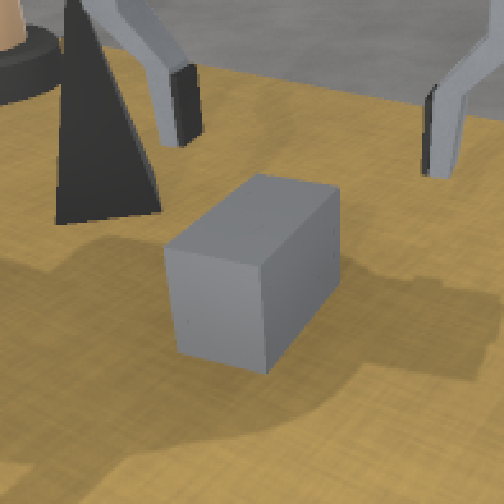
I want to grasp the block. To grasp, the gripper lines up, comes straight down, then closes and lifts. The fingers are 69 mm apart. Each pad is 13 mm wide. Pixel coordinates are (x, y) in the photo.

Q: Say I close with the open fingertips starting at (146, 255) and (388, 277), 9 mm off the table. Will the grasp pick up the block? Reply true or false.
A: true
